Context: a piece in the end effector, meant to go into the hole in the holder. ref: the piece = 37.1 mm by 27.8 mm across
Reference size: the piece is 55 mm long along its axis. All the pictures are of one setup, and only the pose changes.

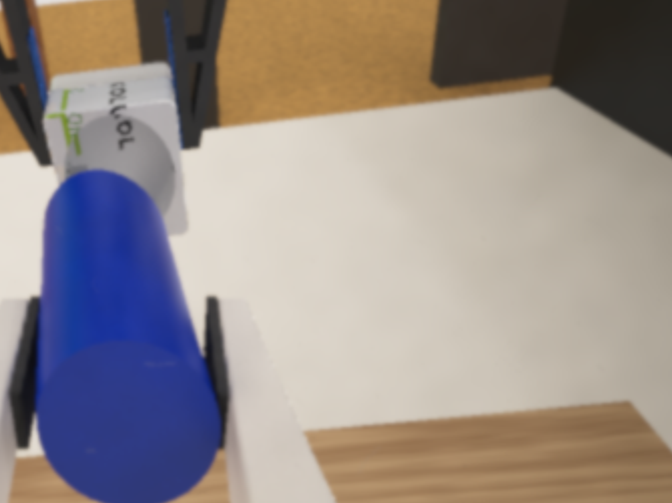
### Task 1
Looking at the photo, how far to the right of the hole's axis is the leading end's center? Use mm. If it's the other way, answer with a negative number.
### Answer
-3.2
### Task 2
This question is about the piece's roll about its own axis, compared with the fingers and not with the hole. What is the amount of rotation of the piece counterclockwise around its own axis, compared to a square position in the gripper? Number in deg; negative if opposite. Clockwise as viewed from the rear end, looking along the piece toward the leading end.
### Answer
16
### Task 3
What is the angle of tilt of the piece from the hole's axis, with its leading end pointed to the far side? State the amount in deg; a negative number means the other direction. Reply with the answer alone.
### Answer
6
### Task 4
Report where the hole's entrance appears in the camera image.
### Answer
(120, 179)
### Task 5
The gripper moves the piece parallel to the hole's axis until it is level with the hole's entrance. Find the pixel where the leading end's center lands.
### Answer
(108, 179)

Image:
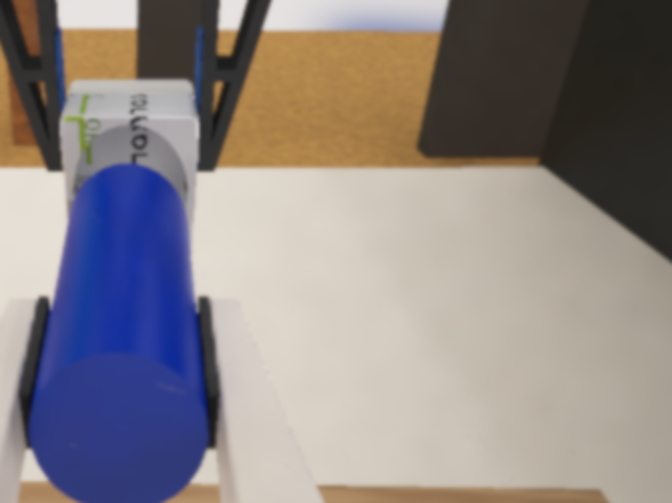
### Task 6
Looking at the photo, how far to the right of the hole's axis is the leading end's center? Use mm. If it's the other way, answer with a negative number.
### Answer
0.0
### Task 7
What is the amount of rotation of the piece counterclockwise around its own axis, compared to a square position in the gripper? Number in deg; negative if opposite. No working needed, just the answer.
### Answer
0
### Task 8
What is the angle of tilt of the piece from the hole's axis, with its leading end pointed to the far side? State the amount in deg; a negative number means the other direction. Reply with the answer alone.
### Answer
0
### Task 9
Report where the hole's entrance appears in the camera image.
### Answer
(130, 193)
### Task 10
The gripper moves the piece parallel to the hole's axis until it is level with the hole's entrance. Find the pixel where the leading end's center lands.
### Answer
(130, 193)

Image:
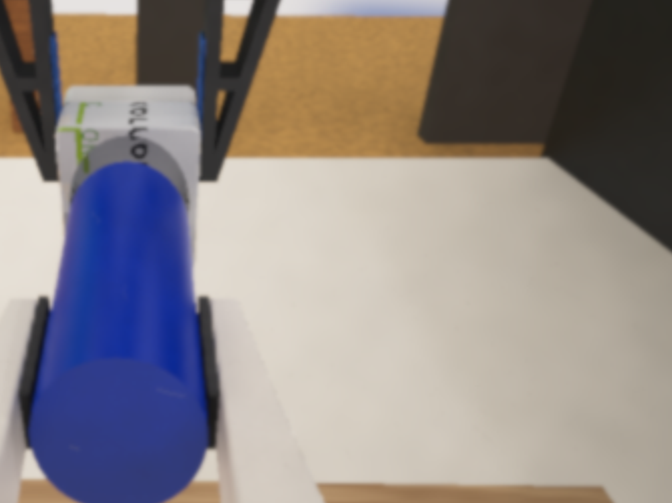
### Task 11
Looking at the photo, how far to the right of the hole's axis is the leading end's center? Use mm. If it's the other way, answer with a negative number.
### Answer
0.0
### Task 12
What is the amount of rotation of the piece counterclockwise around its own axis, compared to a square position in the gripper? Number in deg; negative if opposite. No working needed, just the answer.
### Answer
0
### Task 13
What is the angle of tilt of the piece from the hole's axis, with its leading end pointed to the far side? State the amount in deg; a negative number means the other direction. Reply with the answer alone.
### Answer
0
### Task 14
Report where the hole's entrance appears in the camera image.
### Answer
(129, 205)
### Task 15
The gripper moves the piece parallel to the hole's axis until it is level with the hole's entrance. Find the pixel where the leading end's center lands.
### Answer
(129, 205)

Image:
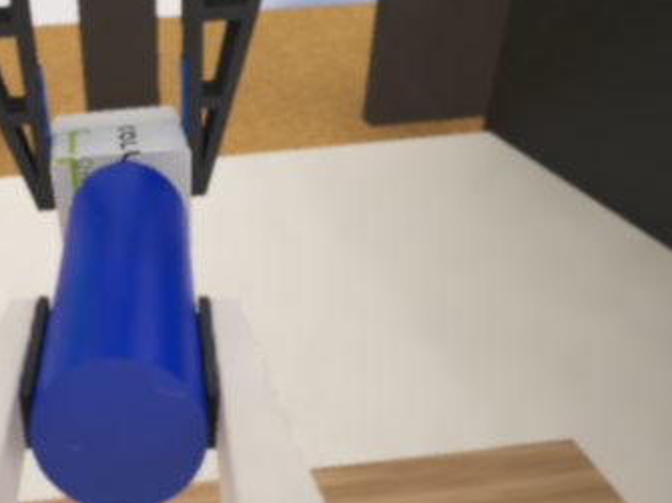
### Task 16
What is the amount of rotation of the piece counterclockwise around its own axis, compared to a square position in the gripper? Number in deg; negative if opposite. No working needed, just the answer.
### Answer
0
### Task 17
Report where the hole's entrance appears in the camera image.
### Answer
(126, 226)
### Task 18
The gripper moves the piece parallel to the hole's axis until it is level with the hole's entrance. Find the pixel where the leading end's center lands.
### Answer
(124, 201)

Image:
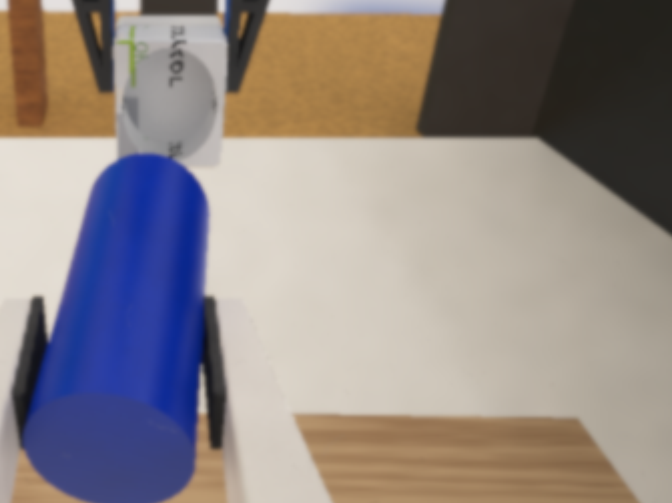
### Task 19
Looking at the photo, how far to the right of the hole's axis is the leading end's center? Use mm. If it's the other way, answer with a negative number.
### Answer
-6.6
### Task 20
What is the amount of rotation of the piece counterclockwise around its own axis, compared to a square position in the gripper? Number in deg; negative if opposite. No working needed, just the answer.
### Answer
-3
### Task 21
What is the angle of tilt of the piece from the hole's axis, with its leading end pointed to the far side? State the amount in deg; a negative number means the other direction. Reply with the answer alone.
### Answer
-9
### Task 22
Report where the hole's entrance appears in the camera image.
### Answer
(169, 107)
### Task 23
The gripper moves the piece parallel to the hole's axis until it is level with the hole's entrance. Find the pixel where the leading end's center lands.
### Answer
(147, 103)

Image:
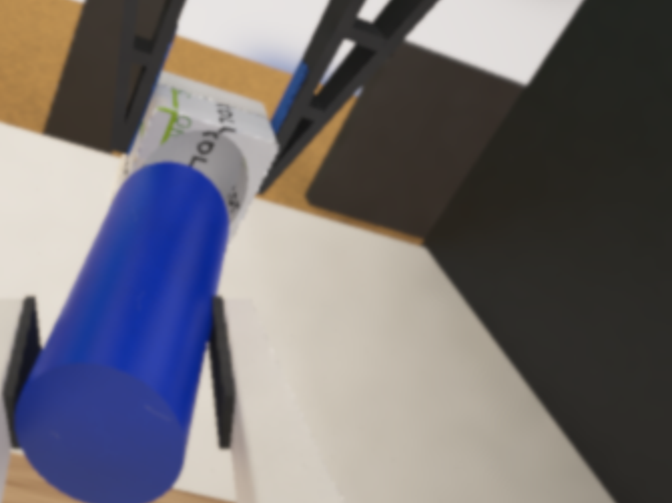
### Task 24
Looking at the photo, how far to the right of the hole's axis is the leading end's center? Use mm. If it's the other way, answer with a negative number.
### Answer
-5.8
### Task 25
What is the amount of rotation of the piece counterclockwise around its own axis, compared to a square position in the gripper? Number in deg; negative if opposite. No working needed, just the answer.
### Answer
-9
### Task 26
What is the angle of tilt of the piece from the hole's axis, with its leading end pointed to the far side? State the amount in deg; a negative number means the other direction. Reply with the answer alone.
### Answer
-1
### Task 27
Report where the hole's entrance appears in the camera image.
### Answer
(188, 194)
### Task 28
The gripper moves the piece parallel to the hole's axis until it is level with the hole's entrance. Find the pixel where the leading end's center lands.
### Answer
(165, 179)

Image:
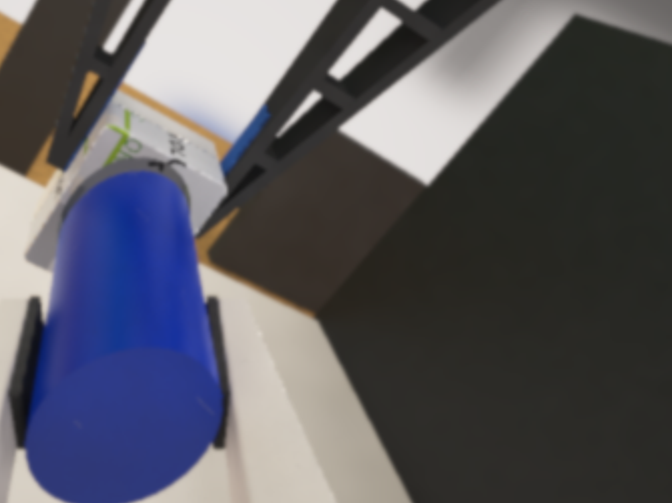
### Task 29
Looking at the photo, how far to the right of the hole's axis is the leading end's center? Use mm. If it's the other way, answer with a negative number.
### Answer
-0.1
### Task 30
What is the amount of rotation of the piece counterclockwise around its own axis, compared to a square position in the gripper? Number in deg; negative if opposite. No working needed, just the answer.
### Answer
-31
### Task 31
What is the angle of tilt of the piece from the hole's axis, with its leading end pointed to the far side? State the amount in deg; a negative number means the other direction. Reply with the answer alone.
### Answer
1
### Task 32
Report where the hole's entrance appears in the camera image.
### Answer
(123, 225)
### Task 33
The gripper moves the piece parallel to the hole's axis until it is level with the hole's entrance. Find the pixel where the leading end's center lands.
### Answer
(122, 224)
